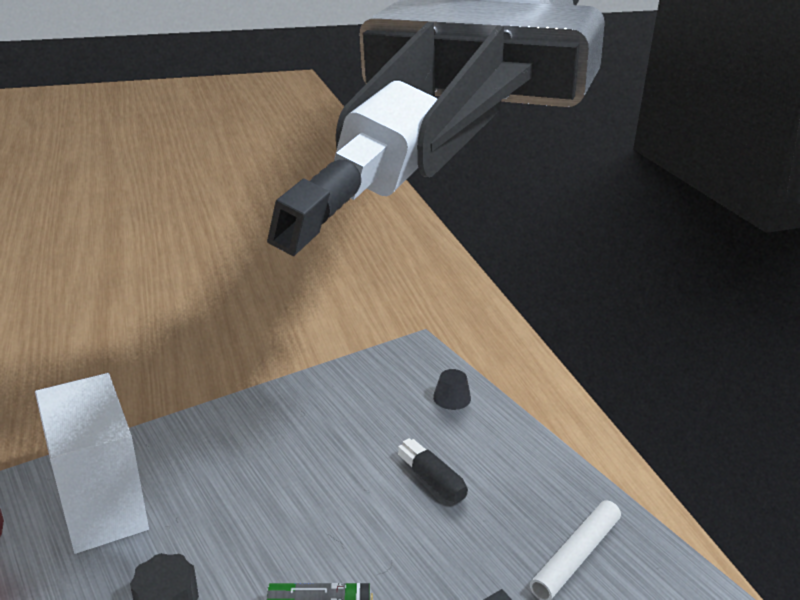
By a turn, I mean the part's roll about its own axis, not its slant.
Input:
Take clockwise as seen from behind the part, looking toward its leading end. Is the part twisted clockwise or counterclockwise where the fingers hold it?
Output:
Counterclockwise
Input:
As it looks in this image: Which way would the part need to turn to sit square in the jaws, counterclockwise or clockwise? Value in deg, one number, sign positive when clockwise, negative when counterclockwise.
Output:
-20
